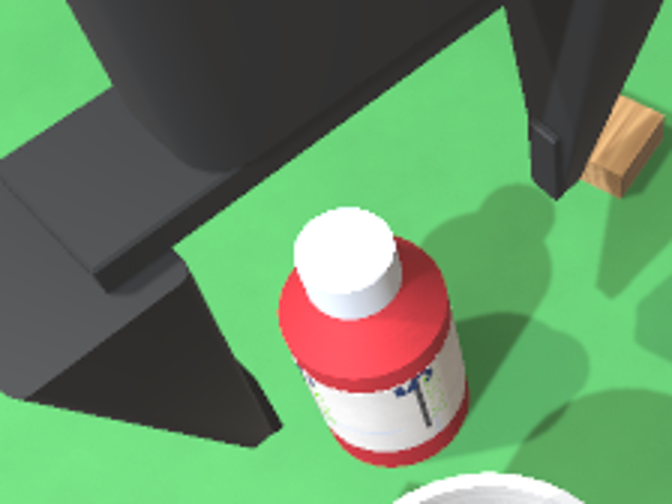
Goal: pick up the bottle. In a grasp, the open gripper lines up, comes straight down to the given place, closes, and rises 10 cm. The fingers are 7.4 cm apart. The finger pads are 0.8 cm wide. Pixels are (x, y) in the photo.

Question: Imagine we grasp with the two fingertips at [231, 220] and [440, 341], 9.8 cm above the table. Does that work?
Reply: Yes
